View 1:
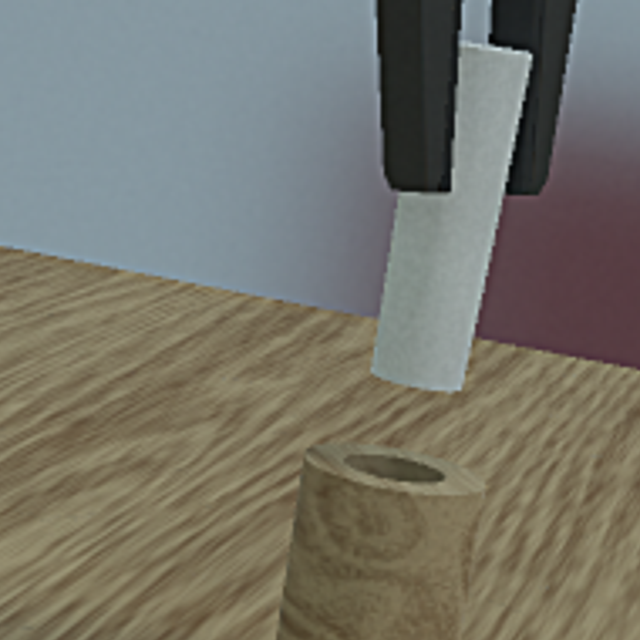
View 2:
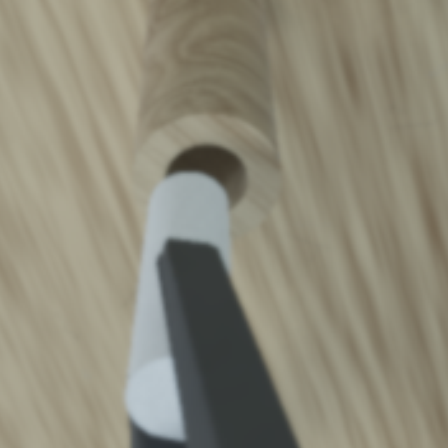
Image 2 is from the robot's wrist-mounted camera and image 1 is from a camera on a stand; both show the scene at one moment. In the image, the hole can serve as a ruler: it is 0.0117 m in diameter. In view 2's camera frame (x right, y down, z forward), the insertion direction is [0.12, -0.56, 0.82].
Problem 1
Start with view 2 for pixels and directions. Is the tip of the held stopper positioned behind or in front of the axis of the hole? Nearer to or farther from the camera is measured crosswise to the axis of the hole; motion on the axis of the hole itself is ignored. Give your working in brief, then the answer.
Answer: View 2: tip at (188, 206), hole at (206, 181)
View 1: tip at (416, 379), hole at (394, 468)
Let g be the gap along the axis, d the offset away from view 2's camera, and s the offset to the right in view 2
s ≈ -2.3 mm
In view 2 it looks 3.2 mm out along the axis: 0.48 g + 0.88 d + 0.01 s = 3.2
In view 1 it looks 10.5 mm out along the axis: 0.97 g + 0.21 d + 0.11 s = 10.5
Solving: g = 11.7 mm, d = -2.7 mm
Answer: In front
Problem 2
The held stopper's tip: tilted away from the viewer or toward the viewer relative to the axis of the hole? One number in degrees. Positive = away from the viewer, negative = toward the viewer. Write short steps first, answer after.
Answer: If it were straight, the held stopper would be seen about 30° from end-on
It's seen about 32° from end-on
Its tail end leans 32 - 30 = 2° away from the viewer, so its tip points toward the viewer
Answer: -2
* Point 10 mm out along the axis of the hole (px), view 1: (407, 386)
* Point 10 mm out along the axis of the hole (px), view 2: (206, 217)
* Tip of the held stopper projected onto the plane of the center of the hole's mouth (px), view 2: (189, 164)
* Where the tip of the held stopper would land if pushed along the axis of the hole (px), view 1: (400, 476)
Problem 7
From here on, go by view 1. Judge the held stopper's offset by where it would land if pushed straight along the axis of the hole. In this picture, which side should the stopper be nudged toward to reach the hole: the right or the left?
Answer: It should be nudged toward the left.
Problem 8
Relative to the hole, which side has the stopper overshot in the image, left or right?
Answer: Right
